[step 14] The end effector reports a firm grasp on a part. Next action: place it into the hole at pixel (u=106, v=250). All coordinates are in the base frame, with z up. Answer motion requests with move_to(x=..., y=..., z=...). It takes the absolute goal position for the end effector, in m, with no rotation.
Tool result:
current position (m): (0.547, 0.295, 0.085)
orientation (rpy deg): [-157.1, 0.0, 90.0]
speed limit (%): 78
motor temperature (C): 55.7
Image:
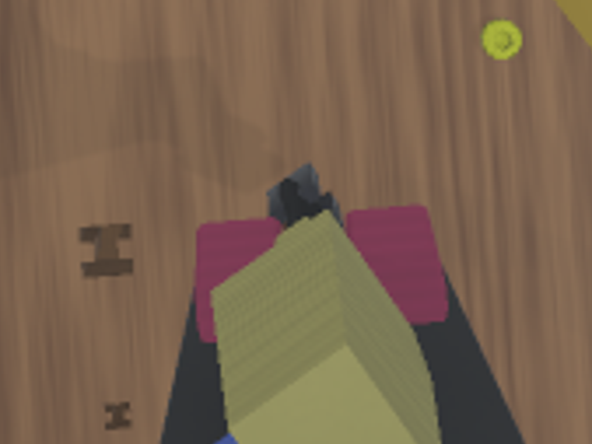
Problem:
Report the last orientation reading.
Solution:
[-157.1, 0.0, 90.0]
